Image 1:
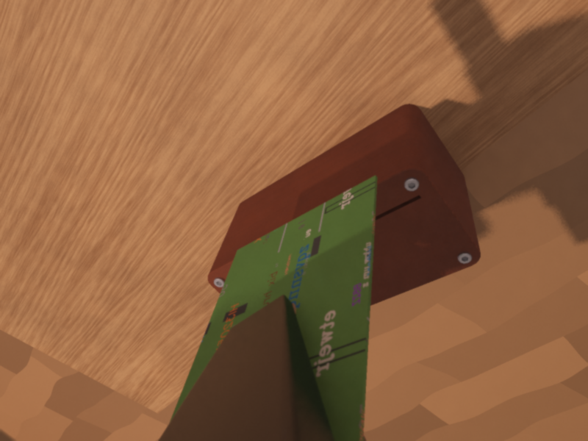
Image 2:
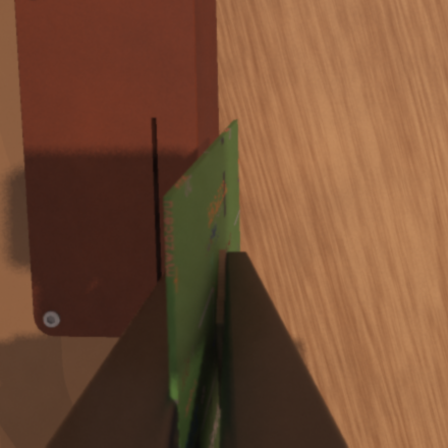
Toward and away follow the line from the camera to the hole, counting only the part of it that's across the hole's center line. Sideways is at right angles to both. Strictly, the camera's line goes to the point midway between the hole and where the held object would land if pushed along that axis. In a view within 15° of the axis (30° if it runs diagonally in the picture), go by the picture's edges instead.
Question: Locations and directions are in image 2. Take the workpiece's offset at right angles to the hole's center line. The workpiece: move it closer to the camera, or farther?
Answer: Farther
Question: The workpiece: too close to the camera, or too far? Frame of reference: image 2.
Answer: Too close
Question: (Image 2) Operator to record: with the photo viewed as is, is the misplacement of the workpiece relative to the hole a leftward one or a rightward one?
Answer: Rightward
